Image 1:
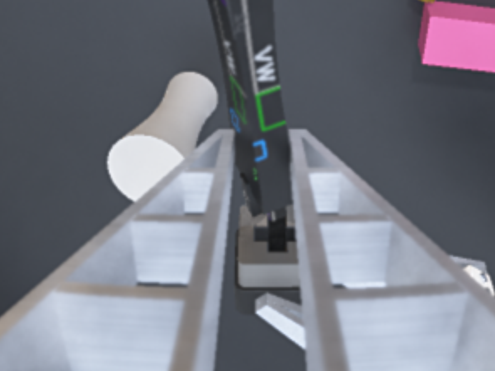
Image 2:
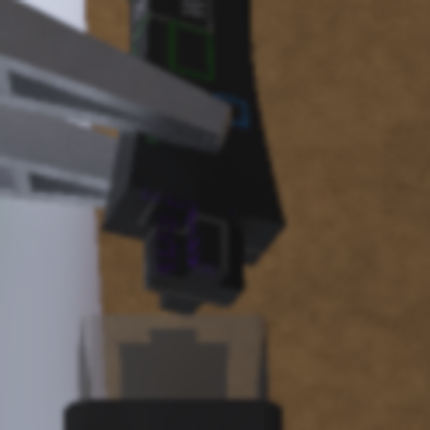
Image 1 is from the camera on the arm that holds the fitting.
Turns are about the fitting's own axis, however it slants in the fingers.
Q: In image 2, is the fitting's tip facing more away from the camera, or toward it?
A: toward
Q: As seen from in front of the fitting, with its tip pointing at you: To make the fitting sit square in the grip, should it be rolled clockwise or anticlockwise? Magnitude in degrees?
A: anticlockwise, 23°
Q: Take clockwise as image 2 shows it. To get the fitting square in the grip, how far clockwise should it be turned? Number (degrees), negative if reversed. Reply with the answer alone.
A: -23
